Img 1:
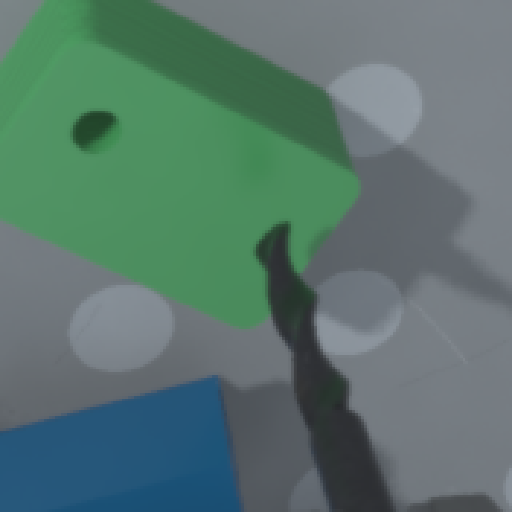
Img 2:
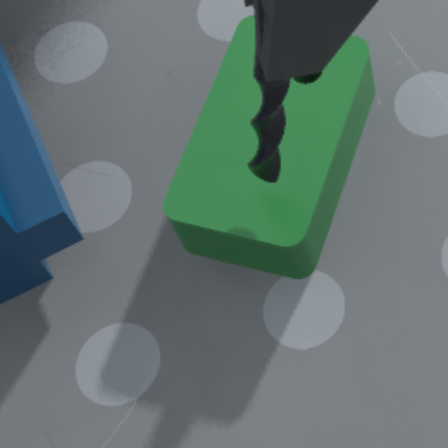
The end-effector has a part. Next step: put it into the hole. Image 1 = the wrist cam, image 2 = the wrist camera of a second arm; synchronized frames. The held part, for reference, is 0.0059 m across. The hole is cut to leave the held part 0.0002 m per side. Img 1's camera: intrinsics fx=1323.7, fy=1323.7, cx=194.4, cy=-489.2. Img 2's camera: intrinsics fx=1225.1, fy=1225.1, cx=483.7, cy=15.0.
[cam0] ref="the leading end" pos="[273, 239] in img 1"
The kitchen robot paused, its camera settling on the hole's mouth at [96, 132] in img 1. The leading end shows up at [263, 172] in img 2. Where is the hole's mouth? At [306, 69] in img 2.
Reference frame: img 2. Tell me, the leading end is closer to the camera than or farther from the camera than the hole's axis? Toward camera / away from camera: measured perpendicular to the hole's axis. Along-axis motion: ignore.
closer
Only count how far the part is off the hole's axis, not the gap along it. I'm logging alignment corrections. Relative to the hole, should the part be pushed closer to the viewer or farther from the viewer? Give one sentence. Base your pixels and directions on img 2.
It should be pushed farther from the viewer.
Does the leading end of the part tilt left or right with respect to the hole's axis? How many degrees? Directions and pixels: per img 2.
11° left
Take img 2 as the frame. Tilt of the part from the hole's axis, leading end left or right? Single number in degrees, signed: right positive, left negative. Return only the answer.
-11
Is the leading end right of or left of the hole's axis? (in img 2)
left
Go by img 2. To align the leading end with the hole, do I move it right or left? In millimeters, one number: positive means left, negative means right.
-12.8
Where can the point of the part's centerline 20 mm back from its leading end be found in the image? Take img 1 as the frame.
[307, 345]
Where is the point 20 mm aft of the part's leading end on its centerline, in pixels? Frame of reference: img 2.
[268, 115]
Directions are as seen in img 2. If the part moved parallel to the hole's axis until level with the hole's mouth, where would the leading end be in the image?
[268, 186]
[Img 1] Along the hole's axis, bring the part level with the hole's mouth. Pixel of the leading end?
[264, 205]
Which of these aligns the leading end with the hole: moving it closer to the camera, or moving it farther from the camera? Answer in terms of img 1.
closer
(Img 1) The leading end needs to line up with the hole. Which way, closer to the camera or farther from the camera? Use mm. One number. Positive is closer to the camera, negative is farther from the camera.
15.9
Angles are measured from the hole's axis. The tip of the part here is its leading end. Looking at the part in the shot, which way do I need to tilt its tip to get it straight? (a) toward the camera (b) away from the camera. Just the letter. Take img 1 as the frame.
a
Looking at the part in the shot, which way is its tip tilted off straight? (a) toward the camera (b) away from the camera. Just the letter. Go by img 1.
b
